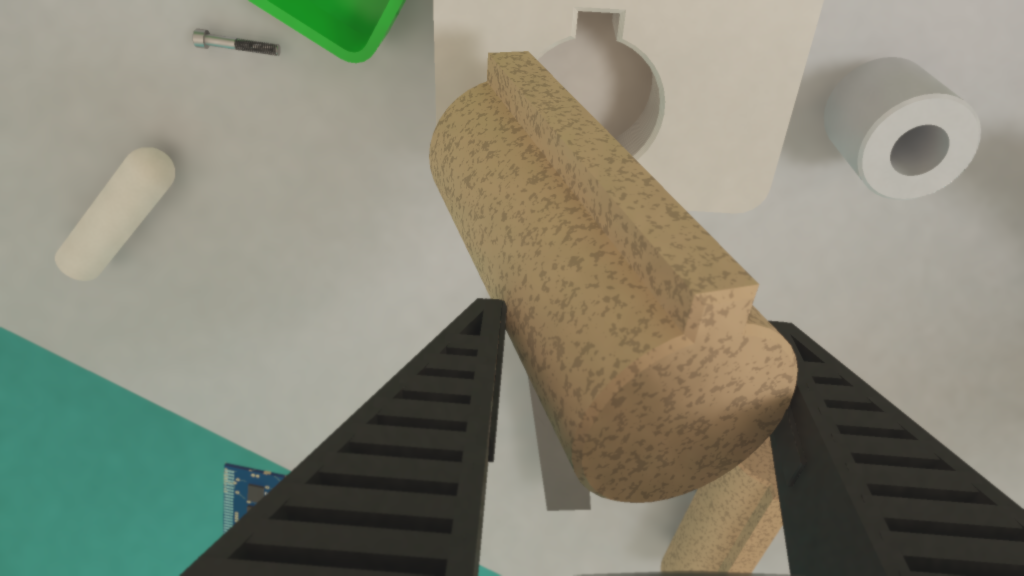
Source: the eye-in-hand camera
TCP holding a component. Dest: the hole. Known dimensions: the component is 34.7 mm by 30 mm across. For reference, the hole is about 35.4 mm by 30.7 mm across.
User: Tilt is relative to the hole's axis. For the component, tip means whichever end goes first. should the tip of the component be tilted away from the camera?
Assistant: yes
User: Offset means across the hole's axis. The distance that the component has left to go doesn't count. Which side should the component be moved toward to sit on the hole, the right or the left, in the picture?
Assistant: right
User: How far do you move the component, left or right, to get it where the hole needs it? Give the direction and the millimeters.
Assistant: 18 mm right
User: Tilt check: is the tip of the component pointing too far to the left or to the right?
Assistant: left
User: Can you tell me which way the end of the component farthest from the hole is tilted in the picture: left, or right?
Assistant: Right
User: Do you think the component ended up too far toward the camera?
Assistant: No
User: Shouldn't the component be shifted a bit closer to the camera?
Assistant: Yes
